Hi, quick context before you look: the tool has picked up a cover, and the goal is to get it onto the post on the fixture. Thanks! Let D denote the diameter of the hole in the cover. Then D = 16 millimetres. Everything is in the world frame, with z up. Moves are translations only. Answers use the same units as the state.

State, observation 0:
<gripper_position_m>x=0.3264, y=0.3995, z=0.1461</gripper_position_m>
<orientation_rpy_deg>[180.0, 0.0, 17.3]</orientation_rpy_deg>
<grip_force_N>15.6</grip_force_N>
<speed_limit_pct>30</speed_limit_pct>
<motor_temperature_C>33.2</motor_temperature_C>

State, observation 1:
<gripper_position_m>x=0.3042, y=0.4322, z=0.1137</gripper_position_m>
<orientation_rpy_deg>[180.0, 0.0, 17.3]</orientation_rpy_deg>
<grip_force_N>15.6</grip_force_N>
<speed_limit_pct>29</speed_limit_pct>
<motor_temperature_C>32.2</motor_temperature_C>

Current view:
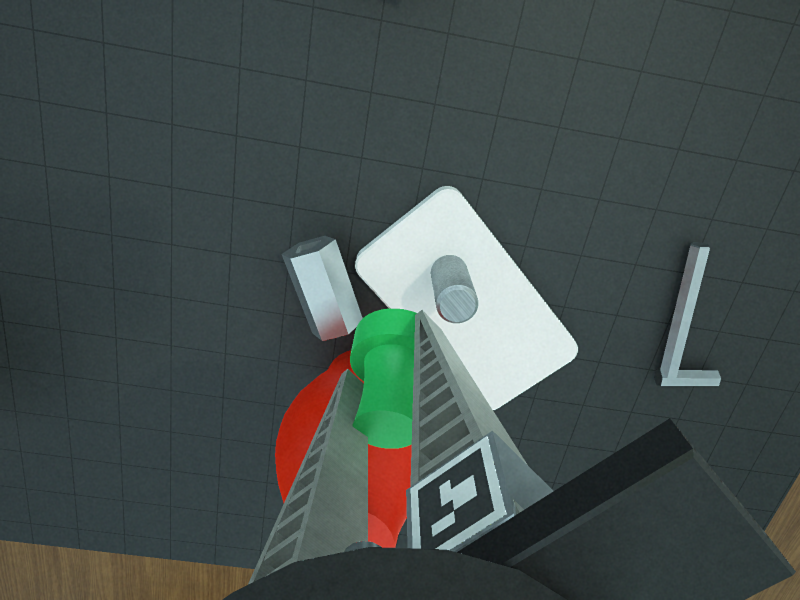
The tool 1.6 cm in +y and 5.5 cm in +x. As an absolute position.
x=0.3592, y=0.4482, z=0.1137

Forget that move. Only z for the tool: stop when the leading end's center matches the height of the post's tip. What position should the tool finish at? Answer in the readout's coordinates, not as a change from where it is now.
x=0.3042, y=0.4322, z=0.0831
